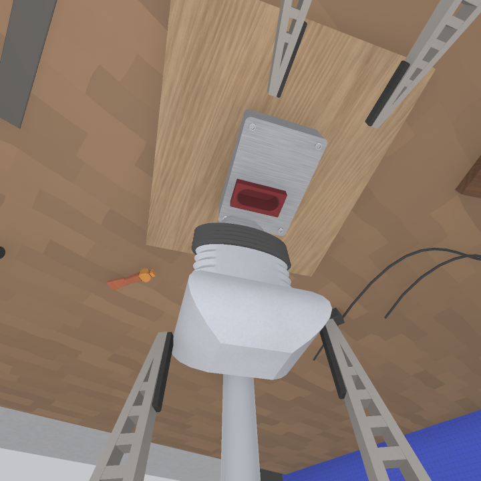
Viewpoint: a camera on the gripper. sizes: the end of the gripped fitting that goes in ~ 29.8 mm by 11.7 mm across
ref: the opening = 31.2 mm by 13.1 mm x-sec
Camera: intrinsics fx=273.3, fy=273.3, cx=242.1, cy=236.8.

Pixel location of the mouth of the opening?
(258, 201)
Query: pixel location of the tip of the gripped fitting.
(241, 223)
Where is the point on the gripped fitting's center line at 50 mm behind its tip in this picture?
(244, 278)
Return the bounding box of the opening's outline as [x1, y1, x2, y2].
[237, 190, 279, 211]
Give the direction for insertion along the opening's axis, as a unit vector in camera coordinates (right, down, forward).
[-0.03, -0.59, 0.80]
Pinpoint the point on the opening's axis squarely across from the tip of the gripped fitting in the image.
(261, 219)
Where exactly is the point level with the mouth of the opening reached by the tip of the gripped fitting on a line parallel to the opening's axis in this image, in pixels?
(240, 204)
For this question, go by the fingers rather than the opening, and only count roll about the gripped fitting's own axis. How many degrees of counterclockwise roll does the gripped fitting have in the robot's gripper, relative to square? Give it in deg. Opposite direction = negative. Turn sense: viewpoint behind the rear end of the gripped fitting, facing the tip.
-22
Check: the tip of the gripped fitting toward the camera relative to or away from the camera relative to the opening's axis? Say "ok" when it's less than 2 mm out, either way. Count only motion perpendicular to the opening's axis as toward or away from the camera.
ok
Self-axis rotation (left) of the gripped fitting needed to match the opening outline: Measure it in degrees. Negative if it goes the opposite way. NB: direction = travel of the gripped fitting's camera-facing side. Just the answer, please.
1
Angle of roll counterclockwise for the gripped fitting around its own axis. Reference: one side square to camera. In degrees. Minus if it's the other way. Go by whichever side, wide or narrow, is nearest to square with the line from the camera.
-19
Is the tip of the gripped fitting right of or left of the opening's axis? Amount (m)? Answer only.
left, 0.014 m
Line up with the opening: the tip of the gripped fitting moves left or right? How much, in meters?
right, 0.014 m
